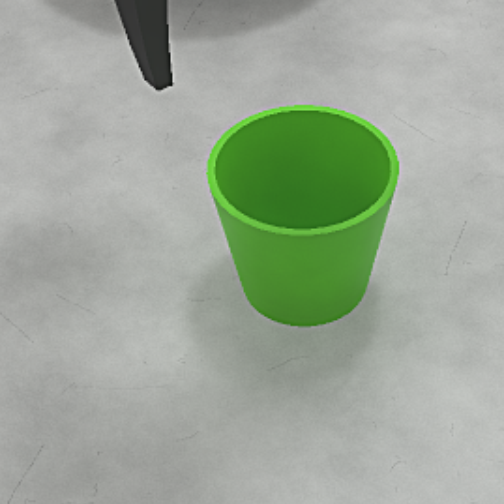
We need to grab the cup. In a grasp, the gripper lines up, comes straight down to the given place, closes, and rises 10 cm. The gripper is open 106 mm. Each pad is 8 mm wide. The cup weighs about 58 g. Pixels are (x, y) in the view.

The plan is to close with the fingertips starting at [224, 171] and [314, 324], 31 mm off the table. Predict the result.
It's held firmly, and lifts cleanly.
